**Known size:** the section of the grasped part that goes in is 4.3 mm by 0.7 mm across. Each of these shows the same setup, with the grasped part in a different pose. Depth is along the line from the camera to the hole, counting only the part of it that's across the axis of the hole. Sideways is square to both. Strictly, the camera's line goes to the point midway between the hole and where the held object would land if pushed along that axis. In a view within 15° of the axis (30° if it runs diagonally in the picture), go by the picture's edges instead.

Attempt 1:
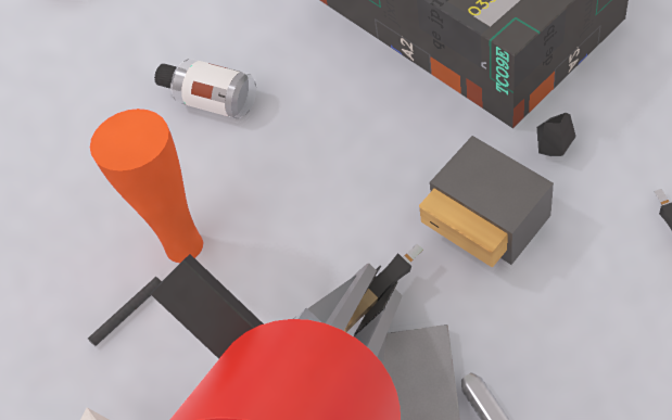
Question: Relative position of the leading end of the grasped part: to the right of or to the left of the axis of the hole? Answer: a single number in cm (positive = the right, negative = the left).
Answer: +0.17

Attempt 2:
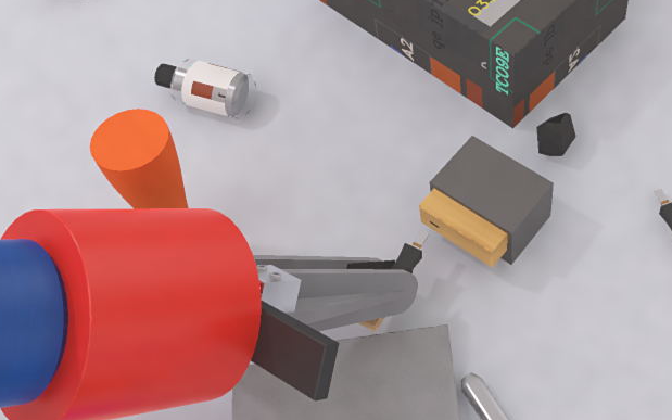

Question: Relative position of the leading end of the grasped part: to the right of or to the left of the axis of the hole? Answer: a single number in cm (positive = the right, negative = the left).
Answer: -0.09

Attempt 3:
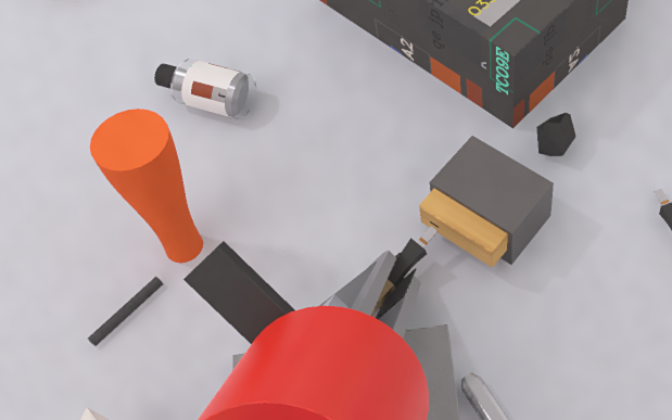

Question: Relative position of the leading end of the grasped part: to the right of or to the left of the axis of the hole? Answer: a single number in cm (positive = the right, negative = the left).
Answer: +0.11

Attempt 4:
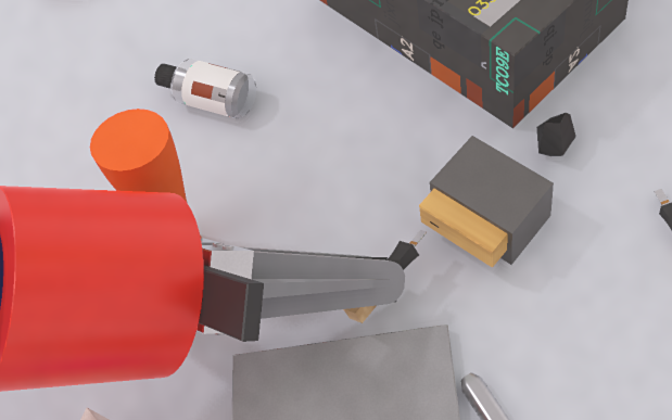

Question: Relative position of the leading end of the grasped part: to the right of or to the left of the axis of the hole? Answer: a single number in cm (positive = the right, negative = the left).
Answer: -0.17

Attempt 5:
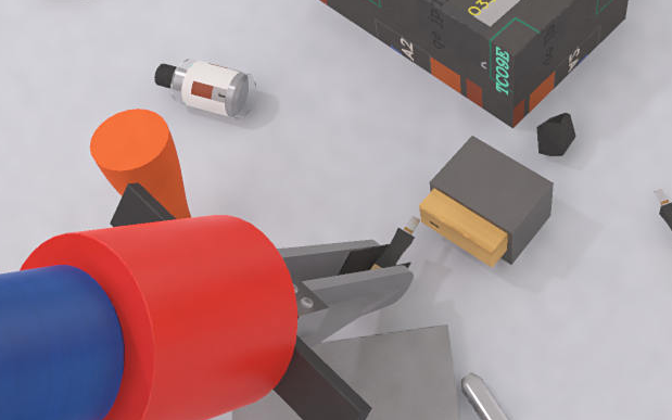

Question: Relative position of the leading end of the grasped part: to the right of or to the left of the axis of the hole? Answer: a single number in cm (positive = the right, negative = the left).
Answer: -0.81

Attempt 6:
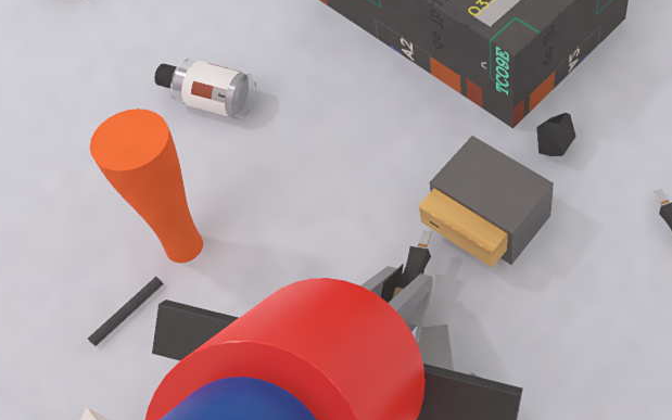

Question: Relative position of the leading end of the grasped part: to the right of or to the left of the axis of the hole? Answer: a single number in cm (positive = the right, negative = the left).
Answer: -0.03
